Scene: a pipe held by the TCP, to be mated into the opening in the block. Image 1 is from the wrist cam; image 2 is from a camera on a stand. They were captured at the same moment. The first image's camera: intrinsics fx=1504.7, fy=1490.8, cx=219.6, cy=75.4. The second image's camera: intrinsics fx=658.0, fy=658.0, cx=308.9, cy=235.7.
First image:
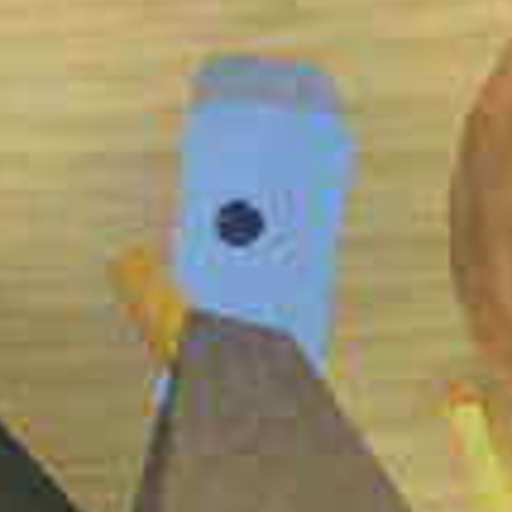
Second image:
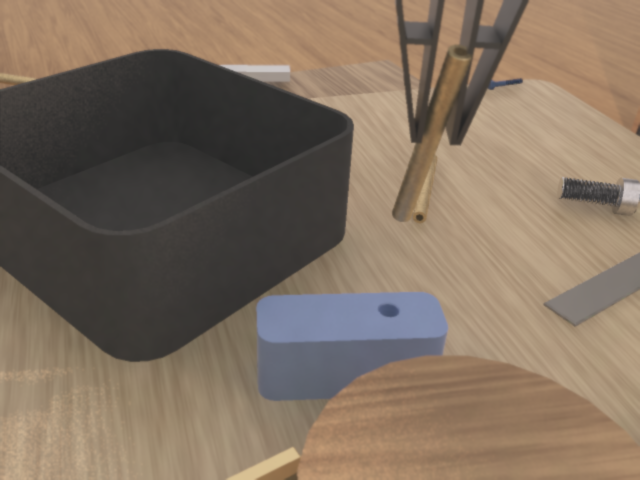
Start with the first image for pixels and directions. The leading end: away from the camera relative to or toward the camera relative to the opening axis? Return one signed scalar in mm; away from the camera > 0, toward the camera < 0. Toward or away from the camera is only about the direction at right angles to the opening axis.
-3.6

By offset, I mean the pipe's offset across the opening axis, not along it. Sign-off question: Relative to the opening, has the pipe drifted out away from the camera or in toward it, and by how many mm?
In toward the camera, 3.6 mm

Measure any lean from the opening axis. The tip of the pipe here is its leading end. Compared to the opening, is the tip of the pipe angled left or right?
Left.

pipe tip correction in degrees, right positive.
17

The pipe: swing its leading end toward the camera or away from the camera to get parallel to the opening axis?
Toward

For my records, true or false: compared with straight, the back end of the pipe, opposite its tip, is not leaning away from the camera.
True
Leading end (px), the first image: [133, 271]
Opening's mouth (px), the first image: [238, 225]
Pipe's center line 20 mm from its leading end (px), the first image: [172, 329]
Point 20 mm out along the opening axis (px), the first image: [237, 277]
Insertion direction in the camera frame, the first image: [0.02, -0.25, 0.97]
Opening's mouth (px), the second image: [388, 309]
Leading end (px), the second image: [401, 214]
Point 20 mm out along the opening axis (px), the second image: [395, 263]
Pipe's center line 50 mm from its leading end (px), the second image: [444, 97]
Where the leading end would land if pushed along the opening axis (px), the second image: [391, 285]
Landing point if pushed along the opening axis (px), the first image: [149, 192]
